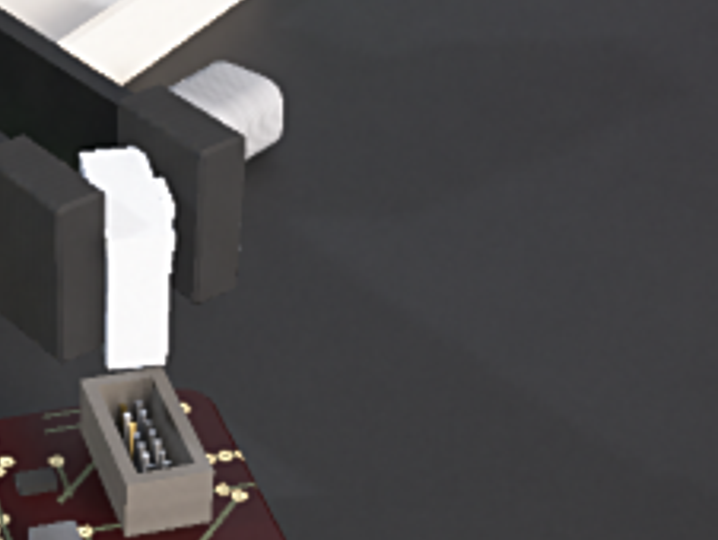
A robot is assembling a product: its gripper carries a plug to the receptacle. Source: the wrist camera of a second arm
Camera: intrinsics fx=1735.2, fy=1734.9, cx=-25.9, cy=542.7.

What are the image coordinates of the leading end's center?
[123, 324]
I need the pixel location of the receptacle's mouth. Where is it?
[144, 423]
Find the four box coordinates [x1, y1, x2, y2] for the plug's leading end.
[83, 281, 165, 371]
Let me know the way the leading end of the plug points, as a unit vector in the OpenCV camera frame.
[0.04, 0.74, 0.67]
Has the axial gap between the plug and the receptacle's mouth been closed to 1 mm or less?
no
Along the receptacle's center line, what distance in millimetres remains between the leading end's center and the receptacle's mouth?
14.2 mm
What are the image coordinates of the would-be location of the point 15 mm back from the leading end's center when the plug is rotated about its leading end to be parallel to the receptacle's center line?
[125, 211]
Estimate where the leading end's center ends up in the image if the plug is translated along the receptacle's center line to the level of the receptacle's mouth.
[121, 421]
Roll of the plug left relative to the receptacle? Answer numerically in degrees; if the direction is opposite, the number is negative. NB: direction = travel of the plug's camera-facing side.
6
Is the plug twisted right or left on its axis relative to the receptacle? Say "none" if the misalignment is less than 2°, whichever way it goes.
left
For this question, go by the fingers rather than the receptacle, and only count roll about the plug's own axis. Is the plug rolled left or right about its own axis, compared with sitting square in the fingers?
left
